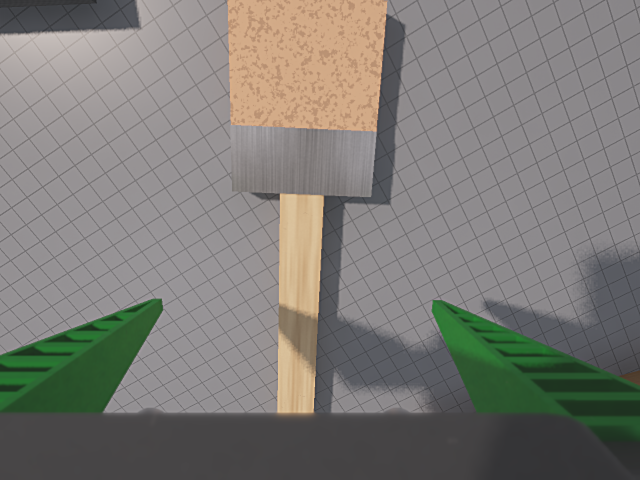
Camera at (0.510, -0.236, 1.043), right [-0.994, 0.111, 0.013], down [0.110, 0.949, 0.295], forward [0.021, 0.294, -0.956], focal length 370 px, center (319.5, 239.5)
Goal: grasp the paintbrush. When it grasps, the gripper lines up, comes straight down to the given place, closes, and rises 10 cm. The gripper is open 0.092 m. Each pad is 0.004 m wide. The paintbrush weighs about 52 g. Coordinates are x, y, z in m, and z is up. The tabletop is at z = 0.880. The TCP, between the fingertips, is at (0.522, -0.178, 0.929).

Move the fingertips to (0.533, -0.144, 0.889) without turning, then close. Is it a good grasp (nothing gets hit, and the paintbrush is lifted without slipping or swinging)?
Yes.

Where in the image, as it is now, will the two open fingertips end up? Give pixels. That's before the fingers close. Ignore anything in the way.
(190, 332) and (385, 332)

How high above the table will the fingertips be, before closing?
0.009 m
